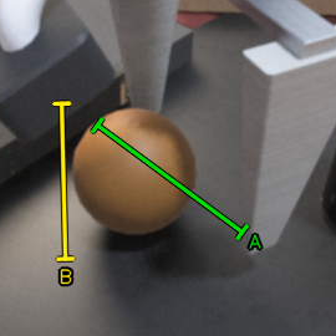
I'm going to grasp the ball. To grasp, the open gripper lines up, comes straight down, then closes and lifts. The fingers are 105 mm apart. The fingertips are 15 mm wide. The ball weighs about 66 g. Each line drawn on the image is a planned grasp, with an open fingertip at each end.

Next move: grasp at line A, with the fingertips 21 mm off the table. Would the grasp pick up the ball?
Yes.
